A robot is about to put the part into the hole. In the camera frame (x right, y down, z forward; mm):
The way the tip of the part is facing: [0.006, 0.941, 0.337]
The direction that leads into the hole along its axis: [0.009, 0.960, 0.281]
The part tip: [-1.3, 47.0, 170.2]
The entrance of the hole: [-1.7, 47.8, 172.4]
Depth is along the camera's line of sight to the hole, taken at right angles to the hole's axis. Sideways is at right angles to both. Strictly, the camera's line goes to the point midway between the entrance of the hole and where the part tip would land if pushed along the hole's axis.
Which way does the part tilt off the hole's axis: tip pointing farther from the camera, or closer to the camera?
farther
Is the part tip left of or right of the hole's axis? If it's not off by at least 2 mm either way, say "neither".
neither
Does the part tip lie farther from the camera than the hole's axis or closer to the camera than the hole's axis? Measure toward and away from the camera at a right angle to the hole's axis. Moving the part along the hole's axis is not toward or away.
closer
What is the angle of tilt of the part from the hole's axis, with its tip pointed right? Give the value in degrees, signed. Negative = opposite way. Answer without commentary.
-0.1
